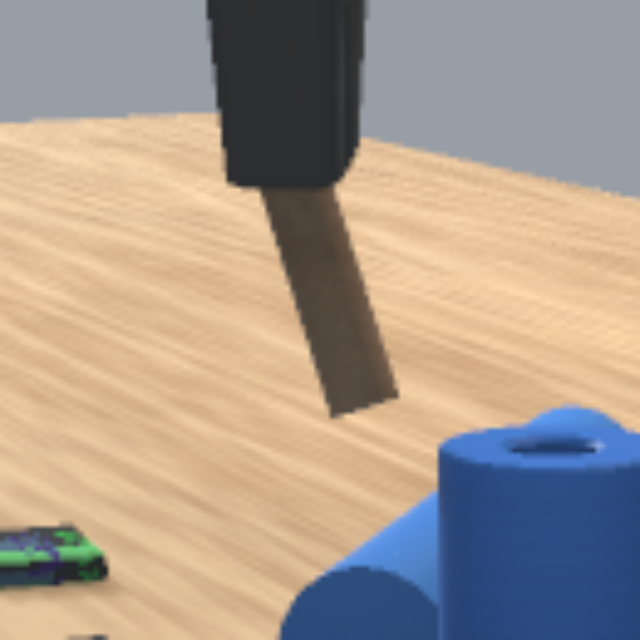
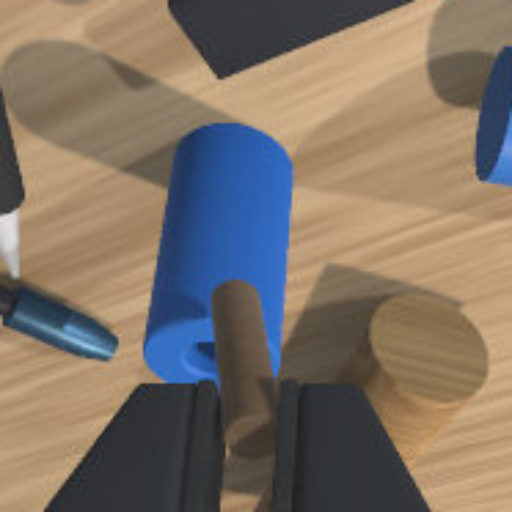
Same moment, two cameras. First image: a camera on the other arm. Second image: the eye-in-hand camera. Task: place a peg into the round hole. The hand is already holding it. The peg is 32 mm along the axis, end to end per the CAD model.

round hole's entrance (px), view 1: [552, 445]
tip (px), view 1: [365, 407]
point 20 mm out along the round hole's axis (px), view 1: [551, 243]
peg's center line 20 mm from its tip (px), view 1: [305, 218]
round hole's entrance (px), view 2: [211, 361]
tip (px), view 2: [235, 300]
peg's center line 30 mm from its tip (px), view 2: [253, 428]
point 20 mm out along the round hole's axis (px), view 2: [199, 465]
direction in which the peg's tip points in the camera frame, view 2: [-0.19, -0.66, 0.73]
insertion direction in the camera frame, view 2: [0.00, -0.87, 0.50]
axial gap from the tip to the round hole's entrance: 2.5 mm
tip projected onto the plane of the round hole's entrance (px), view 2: [236, 287]
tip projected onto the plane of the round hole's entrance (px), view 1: [365, 432]
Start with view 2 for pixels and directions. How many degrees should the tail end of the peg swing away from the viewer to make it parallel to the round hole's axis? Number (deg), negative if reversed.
20
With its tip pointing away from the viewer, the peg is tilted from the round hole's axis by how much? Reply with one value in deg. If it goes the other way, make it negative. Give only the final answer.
20
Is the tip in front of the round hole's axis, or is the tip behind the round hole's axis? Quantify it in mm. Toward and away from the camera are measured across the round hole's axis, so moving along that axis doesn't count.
in front, 19.9 mm
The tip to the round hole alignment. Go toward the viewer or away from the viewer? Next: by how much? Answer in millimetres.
away, 19.9 mm
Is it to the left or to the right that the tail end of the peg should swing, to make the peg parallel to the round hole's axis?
left
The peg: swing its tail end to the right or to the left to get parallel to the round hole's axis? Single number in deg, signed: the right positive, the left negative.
-7
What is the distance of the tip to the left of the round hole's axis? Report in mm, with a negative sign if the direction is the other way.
-2.6
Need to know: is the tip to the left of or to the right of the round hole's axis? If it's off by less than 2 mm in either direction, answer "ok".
right
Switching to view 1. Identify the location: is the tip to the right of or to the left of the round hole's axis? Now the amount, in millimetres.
left, 18.5 mm
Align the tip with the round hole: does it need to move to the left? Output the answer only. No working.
no
